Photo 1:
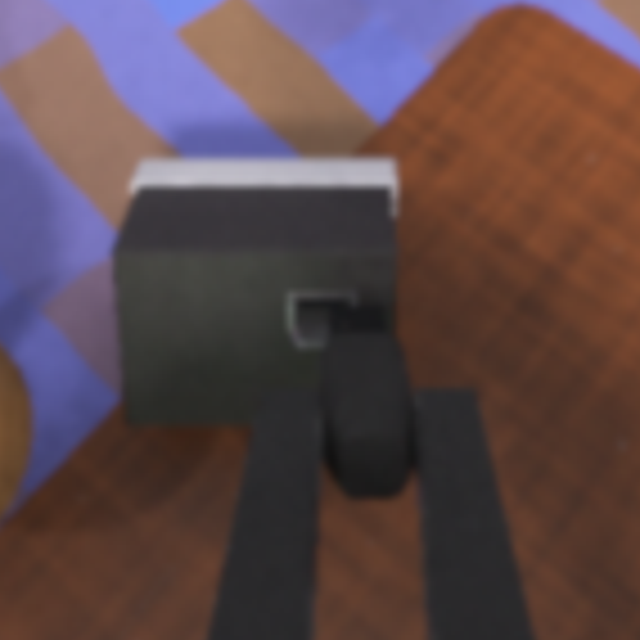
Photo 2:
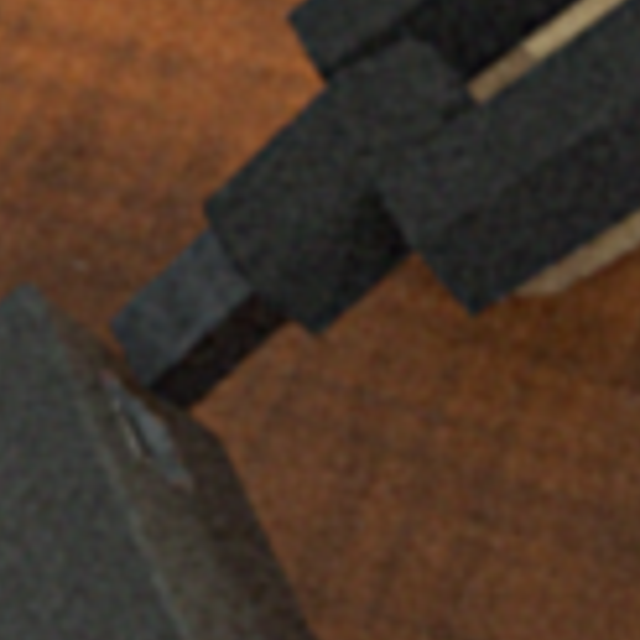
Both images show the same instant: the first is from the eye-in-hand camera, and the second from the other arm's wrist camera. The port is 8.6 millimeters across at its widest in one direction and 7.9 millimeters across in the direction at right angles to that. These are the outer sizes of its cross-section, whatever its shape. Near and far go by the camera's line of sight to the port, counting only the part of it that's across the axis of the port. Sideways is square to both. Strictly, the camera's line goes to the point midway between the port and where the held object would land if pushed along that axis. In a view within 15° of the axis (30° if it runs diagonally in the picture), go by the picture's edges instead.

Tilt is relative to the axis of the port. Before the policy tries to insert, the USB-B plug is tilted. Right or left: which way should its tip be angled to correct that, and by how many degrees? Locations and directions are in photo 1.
Right, 3 degrees

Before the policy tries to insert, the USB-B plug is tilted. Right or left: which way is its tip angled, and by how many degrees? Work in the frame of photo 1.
Left, 3 degrees

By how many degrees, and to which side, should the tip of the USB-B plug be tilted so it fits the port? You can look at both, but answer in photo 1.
3° to the right

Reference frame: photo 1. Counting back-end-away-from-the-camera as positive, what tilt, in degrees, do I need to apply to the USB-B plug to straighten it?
4 degrees

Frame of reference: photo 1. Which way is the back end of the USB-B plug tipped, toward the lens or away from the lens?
Toward the lens

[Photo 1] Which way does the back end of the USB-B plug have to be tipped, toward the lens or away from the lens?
Away from the lens

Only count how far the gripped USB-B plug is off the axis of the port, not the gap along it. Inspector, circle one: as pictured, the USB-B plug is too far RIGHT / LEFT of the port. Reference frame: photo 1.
Right

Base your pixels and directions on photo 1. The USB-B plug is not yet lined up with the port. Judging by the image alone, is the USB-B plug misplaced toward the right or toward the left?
Toward the right
